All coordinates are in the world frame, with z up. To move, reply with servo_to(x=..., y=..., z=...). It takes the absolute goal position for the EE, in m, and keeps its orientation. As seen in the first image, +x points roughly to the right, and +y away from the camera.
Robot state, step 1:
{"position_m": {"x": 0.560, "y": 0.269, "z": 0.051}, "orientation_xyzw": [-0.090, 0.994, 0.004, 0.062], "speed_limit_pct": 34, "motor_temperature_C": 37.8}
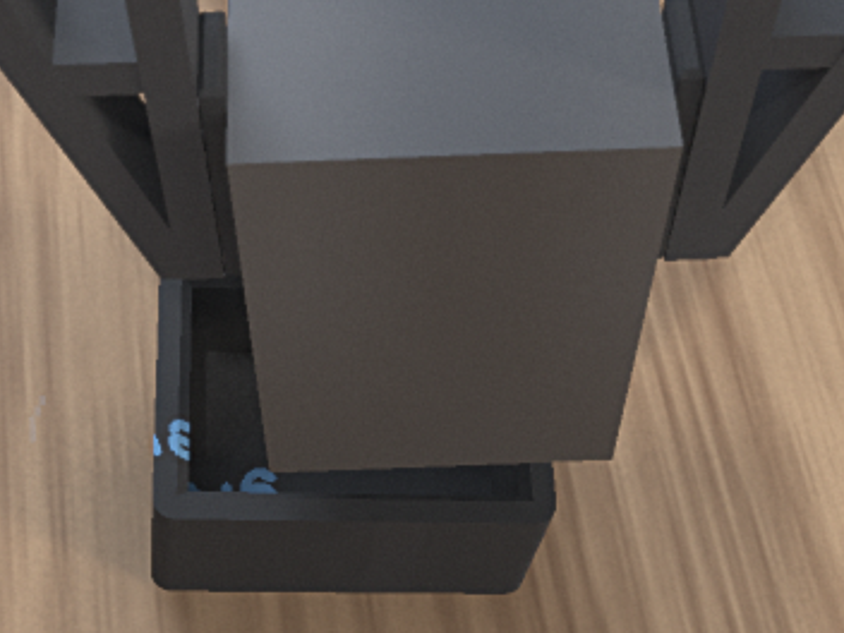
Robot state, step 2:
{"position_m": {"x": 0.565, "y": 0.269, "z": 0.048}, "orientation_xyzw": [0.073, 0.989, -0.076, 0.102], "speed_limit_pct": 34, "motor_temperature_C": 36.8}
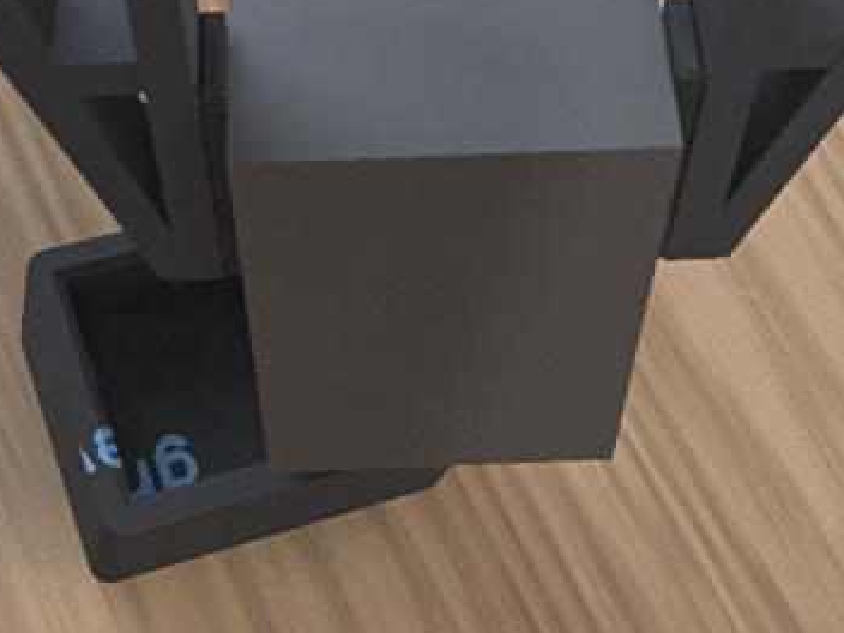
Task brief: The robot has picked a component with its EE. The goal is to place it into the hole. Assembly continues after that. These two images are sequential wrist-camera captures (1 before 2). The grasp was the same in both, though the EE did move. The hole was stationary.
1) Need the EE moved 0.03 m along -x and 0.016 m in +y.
servo_to(x=0.535, y=0.285, z=0.048)
